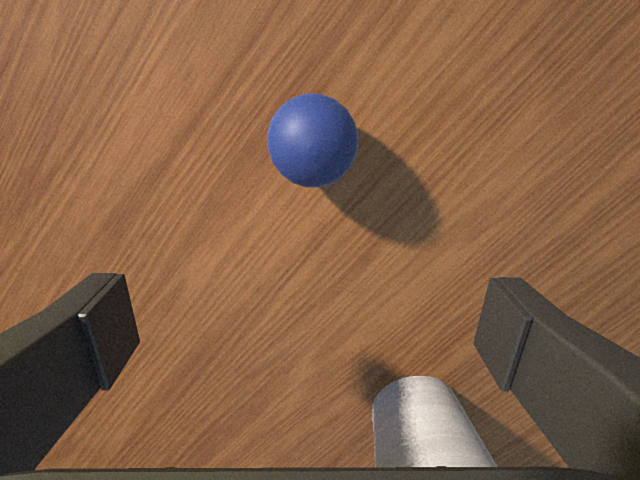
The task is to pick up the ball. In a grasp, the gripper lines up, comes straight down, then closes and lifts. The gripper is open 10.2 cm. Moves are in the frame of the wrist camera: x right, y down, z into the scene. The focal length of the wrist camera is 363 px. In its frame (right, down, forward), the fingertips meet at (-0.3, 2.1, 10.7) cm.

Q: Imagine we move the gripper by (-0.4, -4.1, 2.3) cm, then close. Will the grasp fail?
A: No

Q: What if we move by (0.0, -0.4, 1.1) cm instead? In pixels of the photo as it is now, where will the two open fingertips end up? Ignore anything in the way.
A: (151, 291) and (465, 294)

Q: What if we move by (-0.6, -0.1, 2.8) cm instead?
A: (156, 292) and (431, 295)
